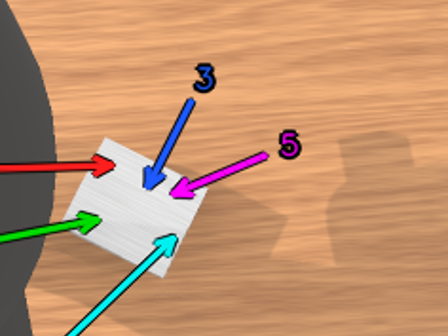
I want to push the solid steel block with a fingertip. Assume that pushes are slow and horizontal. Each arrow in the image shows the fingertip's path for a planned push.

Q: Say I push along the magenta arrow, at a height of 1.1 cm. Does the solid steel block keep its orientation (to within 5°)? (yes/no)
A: no
